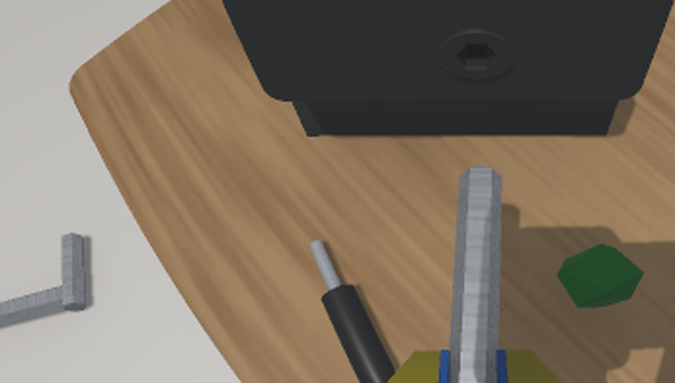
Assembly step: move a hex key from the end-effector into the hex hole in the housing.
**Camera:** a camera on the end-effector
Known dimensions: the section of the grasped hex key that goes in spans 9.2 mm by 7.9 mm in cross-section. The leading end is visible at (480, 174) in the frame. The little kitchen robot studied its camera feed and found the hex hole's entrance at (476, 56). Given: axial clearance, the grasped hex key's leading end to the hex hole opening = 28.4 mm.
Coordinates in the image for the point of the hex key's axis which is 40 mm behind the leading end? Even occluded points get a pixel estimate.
(473, 359)
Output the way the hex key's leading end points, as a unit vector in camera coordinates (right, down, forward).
[0.04, -0.86, 0.52]
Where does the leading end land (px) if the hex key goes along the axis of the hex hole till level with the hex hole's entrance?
(479, 70)
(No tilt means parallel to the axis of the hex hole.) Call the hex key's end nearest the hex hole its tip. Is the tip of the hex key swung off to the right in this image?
Yes.
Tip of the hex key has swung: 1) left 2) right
2
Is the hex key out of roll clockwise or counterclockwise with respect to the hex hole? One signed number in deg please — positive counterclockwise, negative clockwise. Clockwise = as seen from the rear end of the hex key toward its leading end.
0
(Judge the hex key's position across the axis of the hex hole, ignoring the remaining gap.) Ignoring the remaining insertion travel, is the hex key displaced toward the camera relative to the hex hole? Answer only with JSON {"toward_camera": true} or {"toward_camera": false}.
{"toward_camera": false}
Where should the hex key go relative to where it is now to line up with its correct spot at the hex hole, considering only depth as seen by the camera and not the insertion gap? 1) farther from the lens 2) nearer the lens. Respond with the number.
2
